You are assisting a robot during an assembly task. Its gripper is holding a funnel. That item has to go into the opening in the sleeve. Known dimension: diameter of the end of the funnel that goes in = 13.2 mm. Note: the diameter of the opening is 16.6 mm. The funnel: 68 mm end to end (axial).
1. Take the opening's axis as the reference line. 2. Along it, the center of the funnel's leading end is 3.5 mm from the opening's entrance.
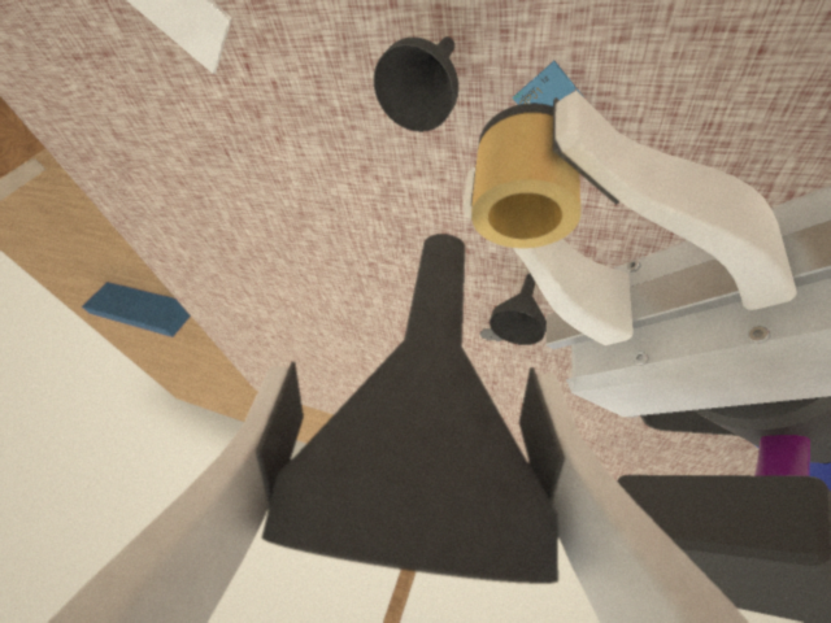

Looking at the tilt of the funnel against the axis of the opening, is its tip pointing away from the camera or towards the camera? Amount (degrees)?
0°
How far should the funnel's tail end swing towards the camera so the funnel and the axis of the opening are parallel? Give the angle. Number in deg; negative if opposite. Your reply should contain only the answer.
0
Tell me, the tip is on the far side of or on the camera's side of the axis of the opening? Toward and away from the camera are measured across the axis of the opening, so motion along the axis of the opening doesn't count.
Far side
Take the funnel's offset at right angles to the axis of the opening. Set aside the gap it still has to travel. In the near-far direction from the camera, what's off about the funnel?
It's too far from the camera.
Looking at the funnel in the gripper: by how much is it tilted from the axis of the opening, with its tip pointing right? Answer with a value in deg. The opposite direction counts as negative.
-1
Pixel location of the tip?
[444, 246]
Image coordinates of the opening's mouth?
[524, 217]
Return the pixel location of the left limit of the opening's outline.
[487, 215]
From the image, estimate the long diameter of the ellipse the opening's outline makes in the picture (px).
75 px
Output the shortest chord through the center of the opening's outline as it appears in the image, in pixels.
46 px
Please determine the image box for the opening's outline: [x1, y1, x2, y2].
[488, 192, 562, 239]
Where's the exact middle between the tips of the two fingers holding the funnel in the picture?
[412, 392]
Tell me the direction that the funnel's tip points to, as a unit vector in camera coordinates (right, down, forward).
[0.13, -0.89, 0.43]
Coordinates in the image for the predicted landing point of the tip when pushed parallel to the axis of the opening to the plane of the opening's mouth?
[445, 234]
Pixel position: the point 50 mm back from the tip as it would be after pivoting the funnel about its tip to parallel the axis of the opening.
[416, 453]
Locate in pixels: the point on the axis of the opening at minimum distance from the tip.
[523, 230]
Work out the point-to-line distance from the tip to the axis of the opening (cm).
2.01 cm
